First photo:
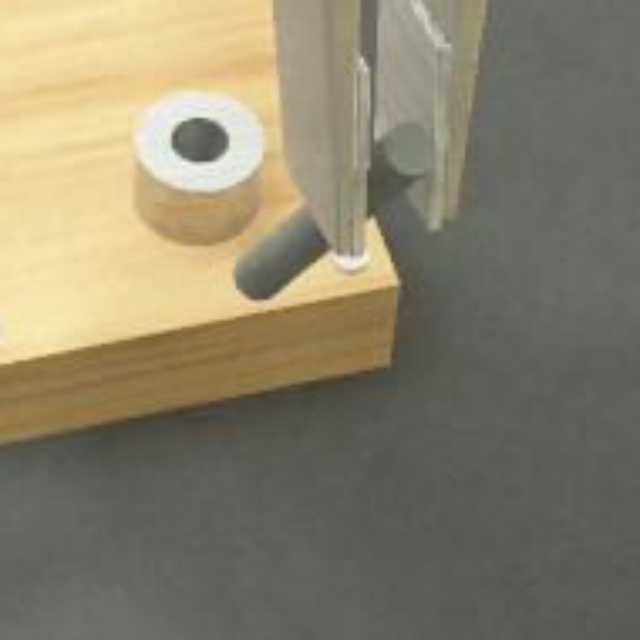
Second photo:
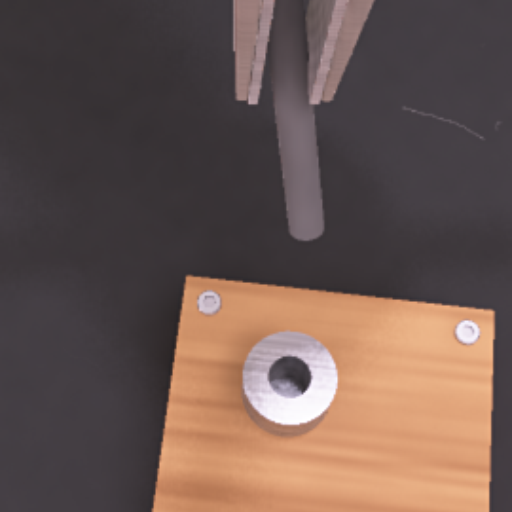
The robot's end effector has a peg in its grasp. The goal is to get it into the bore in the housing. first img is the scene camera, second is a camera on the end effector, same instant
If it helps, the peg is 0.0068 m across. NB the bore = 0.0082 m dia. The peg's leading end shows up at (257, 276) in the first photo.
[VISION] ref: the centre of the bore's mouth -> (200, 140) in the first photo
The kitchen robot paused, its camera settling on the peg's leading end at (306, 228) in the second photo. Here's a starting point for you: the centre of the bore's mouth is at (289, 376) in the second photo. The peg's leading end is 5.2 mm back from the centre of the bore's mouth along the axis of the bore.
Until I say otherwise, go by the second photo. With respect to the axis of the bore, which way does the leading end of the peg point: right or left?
right
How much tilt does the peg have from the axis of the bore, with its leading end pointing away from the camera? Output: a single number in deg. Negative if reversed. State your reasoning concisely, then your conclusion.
Leading end at (306, 228)
50 mm back along its center line: (283, 7)
If it were straight, that would be at (328, 107)
The difference has a component of 107.0 px farther from the camera
At about 5.5 px/mm, that's 107.0 / 5.5 = 19.5 mm
Its rear end leans asin(19.5 / 50) = 23° that way, so its leading end points closer to the camera
So: -23
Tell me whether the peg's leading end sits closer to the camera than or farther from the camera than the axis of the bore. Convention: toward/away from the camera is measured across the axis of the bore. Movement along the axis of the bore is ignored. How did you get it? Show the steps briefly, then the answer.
The second photo: leading end at (306, 228), bore at (289, 376)
The first photo: leading end at (257, 276), bore at (200, 140)
Let g be the gap along the axis, d the offset away from the second photo's camera, and s the offset to the right in the second photo
s ≈ -2.3 mm
In the second photo it looks 28.5 mm out along the axis: 0.25 g + 0.97 d + 0.02 s = 28.5
In the first photo it looks -17.5 mm out along the axis: 0.64 g - 0.75 d - 0.18 s = -17.5
Solving: g = 5.0 mm, d = 28.1 mm
So: farther
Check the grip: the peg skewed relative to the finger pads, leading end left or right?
right
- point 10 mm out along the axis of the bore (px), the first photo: (203, 93)
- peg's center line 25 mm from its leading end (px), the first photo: (321, 223)
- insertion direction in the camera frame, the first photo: [-0.05, 0.64, 0.77]
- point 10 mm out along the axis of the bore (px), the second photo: (292, 363)
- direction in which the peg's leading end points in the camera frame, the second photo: [0.12, 0.74, 0.66]
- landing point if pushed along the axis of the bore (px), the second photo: (305, 237)
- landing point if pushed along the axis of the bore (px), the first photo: (255, 299)
